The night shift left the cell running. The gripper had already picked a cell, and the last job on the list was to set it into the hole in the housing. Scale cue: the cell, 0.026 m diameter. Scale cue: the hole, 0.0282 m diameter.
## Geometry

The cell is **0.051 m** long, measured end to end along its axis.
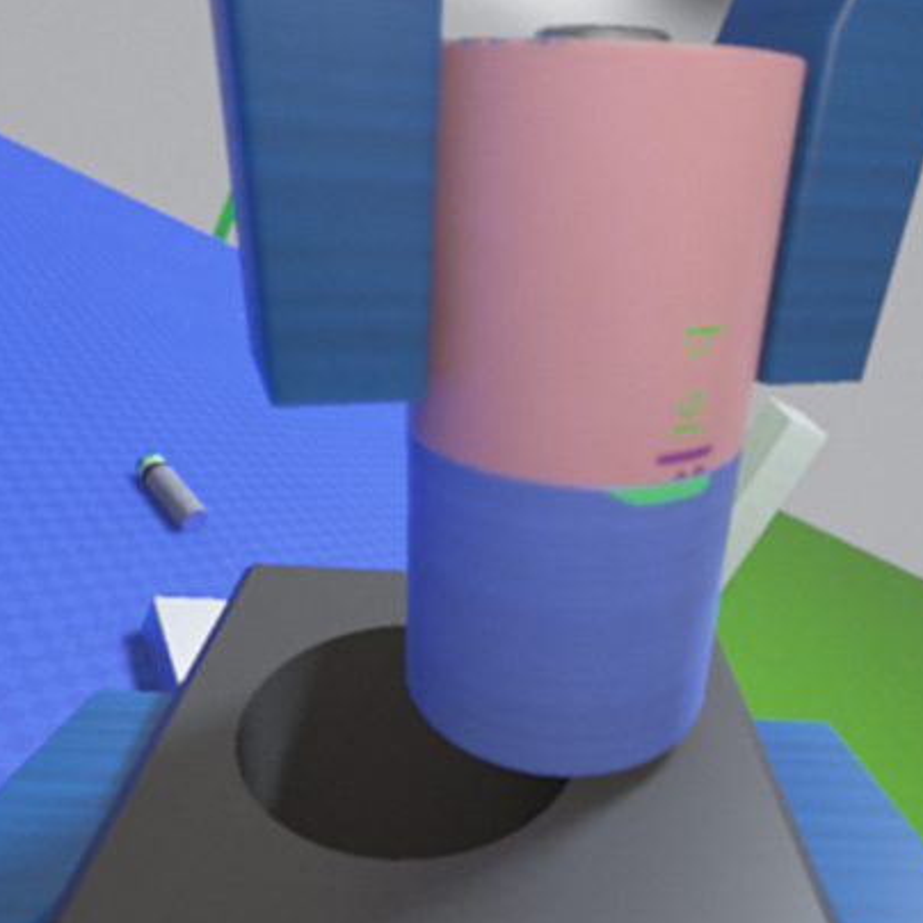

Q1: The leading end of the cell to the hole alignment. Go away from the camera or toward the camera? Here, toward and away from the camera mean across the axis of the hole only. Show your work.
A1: Tip at (553, 669), hole at (412, 720)
Gap along the axis ≈ 1.7 mm
Pushed straight in, it lands at (551, 685)
Its miss has a component of 43.7 px away from the camera
Scale that way ≈ 7.55 px/mm
Offset = 43.7 / 7.55 = 5.8 mm
Answer: toward
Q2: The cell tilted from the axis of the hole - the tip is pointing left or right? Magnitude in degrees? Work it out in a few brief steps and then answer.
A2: Tip at (553, 669)
50 mm back along its center line: (601, 52)
If it were straight, that would be at (612, 53)
The difference has a component of 13.0 px left
At about 14.87 px/mm, that's 13.0 / 14.87 = 0.9 mm
Its rear end leans asin(0.9 / 50) = 1° that way, so its tip points right
Answer: 1 degree right
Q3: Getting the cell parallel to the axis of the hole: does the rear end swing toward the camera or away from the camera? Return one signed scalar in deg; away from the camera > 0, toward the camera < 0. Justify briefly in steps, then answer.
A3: Tip at (553, 669)
50 mm back along its center line: (601, 52)
If it were straight, that would be at (612, 53)
The difference has a component of 2.1 px toward the camera
At about 1.86 px/mm, that's 2.1 / 1.86 = 1.1 mm
Its rear end leans asin(1.1 / 50) = 1° that way, so its tip points away from the camera
Answer: 1
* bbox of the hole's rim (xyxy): [236, 624, 580, 860]
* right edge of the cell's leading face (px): (699, 676)
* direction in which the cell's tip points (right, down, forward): [-0.04, 0.93, 0.37]
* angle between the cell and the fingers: 3 degrees
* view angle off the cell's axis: 53 degrees
